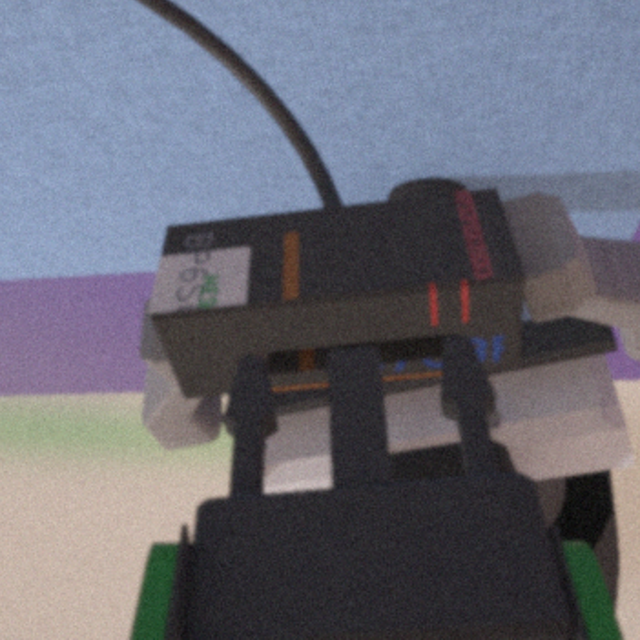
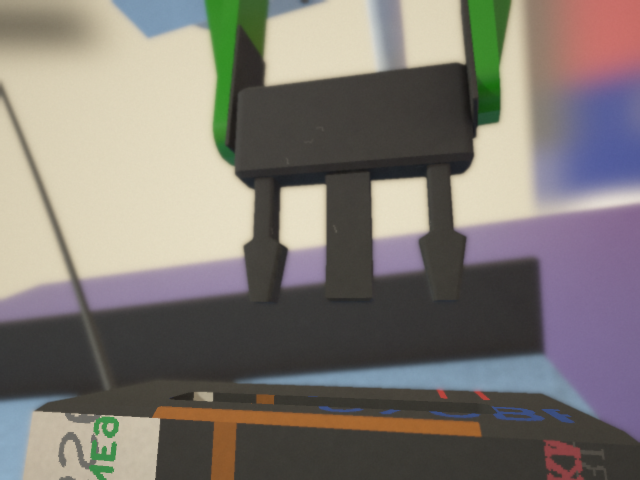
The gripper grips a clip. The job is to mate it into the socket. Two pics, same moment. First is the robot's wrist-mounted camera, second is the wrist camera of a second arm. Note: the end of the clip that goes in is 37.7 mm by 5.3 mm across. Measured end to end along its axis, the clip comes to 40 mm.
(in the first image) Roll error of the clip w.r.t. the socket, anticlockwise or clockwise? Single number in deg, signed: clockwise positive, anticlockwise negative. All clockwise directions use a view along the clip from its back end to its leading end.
0

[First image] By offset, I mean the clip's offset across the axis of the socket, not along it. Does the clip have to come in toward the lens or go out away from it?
out

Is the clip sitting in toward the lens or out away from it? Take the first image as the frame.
in

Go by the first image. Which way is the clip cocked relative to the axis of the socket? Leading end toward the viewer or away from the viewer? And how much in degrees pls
0 deg

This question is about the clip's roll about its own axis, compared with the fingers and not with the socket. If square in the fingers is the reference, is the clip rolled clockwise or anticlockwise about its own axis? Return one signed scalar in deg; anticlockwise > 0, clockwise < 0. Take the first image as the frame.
8

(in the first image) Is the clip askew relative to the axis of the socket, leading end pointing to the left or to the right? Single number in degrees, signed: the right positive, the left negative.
0

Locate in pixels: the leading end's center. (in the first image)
(354, 357)

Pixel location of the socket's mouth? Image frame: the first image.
(352, 355)

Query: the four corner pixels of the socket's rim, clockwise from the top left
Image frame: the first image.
(240, 354), (463, 332), (463, 356), (247, 377)

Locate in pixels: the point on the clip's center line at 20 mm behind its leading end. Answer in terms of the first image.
(362, 482)

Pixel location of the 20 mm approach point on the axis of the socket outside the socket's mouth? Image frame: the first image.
(359, 458)

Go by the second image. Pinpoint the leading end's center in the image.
(350, 302)

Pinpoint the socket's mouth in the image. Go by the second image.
(323, 401)

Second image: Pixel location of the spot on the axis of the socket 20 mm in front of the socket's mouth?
(324, 240)

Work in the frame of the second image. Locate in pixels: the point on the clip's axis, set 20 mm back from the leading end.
(349, 187)

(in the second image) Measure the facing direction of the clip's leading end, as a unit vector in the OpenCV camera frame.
[0.00, 0.98, -0.21]

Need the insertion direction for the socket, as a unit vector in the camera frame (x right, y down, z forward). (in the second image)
[-0.01, 0.98, -0.21]

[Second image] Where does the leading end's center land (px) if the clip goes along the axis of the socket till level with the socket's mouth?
(351, 384)

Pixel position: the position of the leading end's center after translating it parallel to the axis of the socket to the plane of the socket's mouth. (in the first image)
(350, 293)

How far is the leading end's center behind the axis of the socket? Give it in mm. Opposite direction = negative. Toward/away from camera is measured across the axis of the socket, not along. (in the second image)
15.4

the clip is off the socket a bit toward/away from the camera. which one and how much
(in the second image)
away, 15.4 mm
